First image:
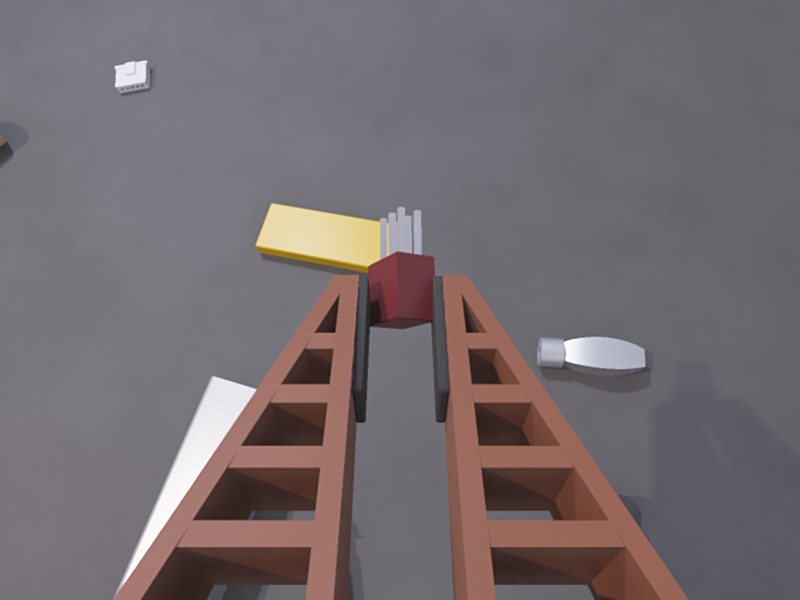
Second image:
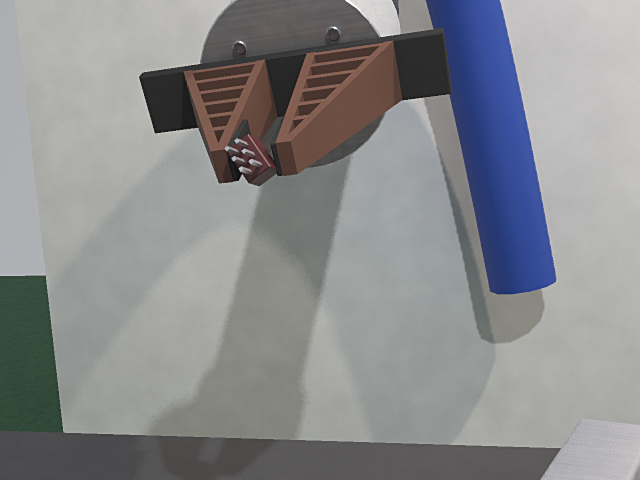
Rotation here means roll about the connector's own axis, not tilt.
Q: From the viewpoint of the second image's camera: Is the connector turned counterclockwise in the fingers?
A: Yes
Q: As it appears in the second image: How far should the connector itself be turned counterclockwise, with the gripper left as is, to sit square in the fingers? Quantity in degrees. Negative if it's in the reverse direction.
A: -29.5
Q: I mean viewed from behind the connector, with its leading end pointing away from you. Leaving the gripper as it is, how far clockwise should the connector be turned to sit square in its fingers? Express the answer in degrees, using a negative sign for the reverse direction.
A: -29.5
